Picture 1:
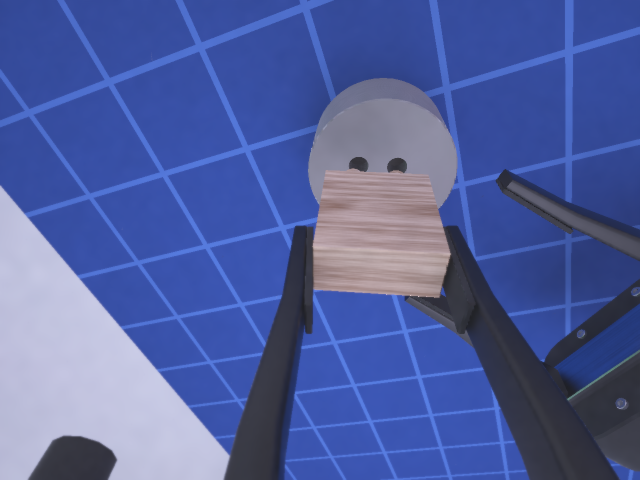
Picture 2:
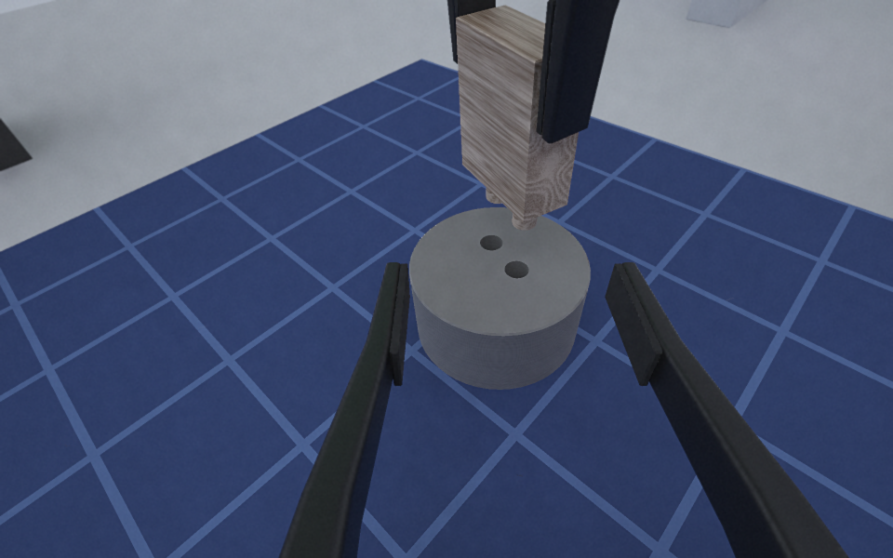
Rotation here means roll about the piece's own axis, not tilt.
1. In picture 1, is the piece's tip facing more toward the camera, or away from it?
away
